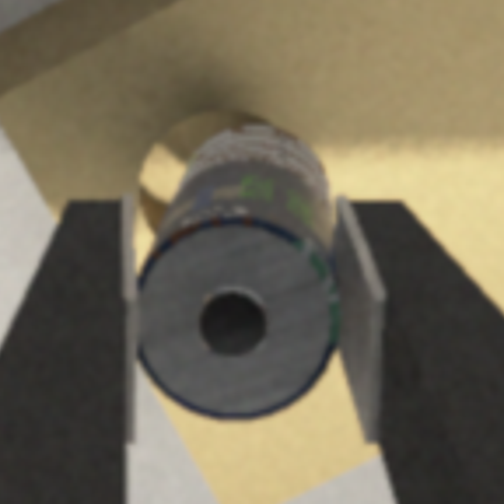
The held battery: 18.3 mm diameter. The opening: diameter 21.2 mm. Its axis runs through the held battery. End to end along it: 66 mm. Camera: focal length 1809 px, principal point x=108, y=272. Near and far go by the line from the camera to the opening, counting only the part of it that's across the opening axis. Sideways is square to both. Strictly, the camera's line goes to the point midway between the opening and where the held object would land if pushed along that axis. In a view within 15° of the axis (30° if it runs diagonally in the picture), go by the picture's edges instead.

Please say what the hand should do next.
Tilt the held battery's tail end 5.9 degrees to the right and 14.5 degrees away from the viewer, pivoting on its tip. Shift the held battery 3.2 mm to the left and 1.9 mm away from the viewer. Then push it straight in.
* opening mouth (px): x=221, y=189
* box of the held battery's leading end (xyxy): [179, 123, 331, 273]
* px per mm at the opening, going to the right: 7.9
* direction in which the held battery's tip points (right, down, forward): [0.11, -0.20, 0.97]
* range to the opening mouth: 23.1 cm
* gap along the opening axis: 12.6 mm
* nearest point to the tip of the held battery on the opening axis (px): x=237, y=223
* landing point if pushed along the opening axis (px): x=237, y=166
